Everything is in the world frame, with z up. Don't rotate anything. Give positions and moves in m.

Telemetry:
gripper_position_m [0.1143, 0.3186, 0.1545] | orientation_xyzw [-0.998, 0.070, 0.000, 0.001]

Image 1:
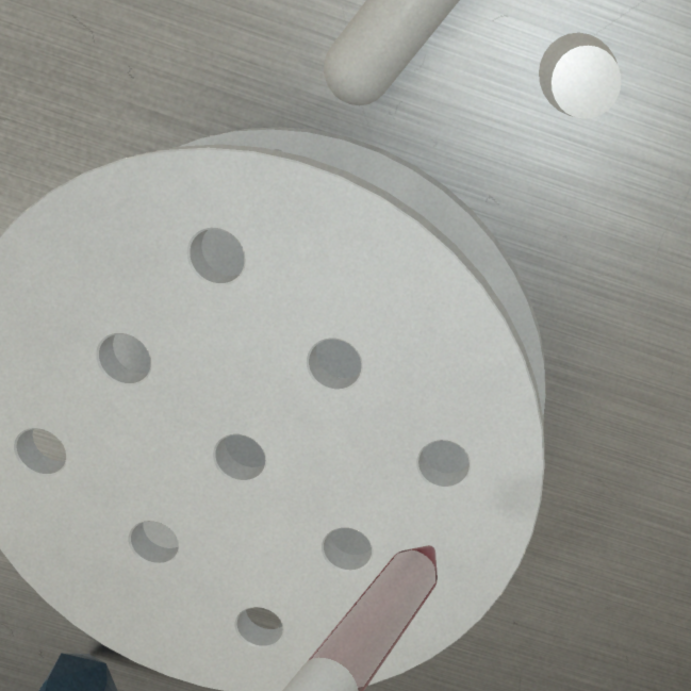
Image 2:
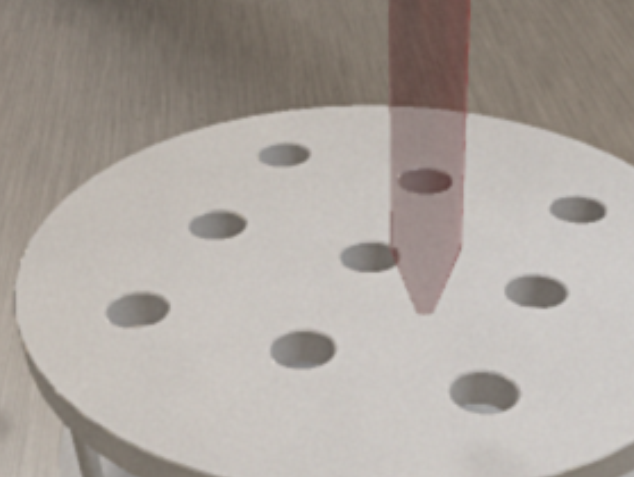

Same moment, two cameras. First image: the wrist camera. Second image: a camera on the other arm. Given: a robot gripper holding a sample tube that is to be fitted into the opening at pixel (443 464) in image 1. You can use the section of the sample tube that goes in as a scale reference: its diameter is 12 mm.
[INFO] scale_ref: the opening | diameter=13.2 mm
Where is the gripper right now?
[0.1143, 0.3186, 0.1545]
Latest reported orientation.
[-0.998, 0.070, 0.000, 0.001]
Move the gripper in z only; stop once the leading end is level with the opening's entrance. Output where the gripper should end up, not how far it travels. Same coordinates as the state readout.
[0.1143, 0.3186, 0.1350]
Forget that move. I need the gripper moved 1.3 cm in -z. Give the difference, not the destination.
[0.0000, 0.0000, -0.0130]
